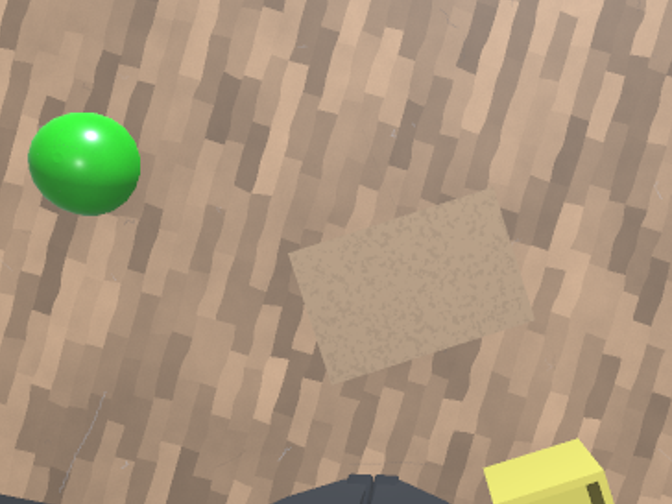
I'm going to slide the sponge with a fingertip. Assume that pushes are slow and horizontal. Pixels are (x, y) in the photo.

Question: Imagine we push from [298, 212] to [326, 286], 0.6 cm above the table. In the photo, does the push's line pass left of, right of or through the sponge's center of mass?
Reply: Left of it

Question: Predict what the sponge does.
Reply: It slides, and turns counterclockwise by about 25° (seen from above).
